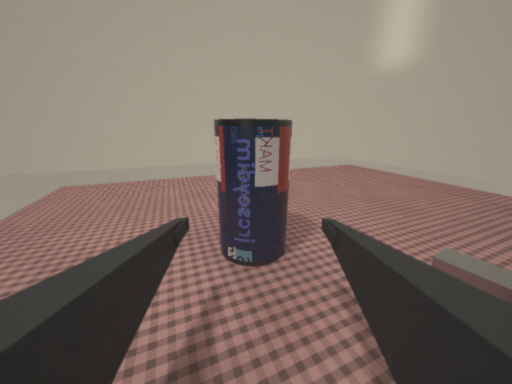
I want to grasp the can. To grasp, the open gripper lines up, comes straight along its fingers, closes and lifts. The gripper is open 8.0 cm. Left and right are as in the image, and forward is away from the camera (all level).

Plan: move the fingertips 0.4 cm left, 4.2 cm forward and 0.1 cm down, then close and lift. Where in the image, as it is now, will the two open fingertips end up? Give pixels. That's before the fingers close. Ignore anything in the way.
[200, 200] and [300, 201]

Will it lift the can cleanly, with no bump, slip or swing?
No

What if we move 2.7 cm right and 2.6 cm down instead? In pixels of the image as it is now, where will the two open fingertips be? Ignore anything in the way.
[235, 259] and [359, 260]

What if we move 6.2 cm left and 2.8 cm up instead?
[74, 176] and [217, 177]

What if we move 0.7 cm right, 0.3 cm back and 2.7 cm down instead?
[202, 264] and [330, 265]
